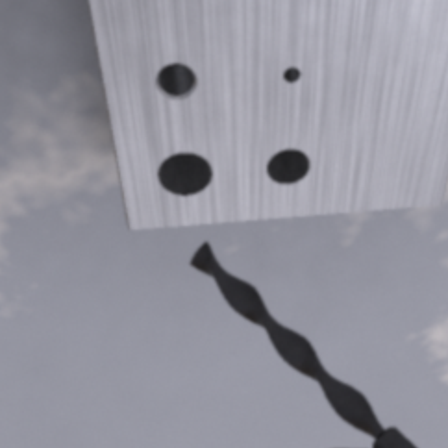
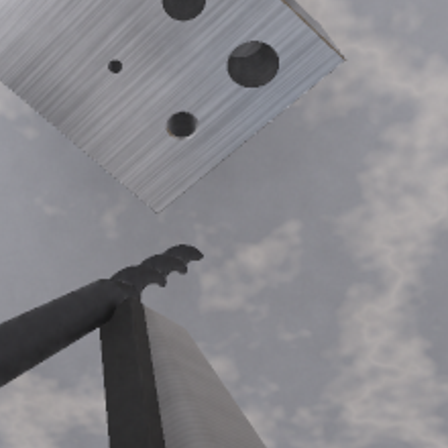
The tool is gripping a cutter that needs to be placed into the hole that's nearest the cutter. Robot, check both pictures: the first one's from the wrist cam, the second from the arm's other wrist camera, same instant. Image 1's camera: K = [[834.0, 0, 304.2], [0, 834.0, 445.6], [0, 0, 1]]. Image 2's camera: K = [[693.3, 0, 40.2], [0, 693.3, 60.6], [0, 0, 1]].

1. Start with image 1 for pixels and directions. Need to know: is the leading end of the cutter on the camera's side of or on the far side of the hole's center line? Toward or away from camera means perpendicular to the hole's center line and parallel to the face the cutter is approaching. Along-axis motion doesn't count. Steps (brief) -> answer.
Image 1: leading end at (199, 253), hole at (176, 81)
Image 2: leading end at (190, 254), hole at (182, 125)
Let g be the gap along the axis, d the offset away from image 1's camera, and s the offset to the right in image 1
s ≈ 0.0 mm
In image 1 it looks 21.0 mm out along the axis: 0.58 g + 0.82 d = 21.0
In image 2 it looks 19.2 mm out along the axis: 0.46 g - 0.56 d - 0.69 s = 19.2
Solving: g = 39.2 mm, d = -2.1 mm
Final answer: Camera's side

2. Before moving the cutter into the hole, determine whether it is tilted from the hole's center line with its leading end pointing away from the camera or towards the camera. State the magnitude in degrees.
9 deg towards

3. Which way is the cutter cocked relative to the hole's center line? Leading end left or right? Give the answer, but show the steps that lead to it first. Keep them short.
Leading end at (199, 253)
30 mm back along its center line: (352, 407)
If it were straight, that would be at (224, 443)
The difference has a component of 136.4 px right
At about 8.31 px/mm, that's 136.4 / 8.31 = 16.4 mm
Its rear end leans asin(16.4 / 30) = 33° that way, so its leading end points left
Final answer: Left

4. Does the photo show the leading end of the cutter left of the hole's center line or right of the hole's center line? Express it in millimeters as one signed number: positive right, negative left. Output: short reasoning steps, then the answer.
Leading end at (199, 253), hole at (176, 81)
Gap along the axis ≈ 39.1 mm
Pushed straight in, it lands at (175, 71)
Its miss has a component of 0.1 px left
Scale that way ≈ 6.36 px/mm
Offset = 0.1 / 6.36 = 0.0 mm
Final answer: 0.0
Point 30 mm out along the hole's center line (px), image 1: (194, 215)
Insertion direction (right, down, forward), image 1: [-0.16, -0.85, 0.50]
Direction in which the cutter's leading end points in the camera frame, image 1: [-0.67, -0.70, 0.25]
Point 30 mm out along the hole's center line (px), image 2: (194, 211)
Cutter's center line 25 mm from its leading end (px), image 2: (137, 281)
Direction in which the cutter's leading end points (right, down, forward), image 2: [0.44, 0.12, 0.89]
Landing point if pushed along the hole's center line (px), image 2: (175, 132)

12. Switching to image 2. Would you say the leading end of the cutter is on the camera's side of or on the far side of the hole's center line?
Far side

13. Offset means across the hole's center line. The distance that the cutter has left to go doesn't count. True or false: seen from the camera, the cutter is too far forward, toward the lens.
False
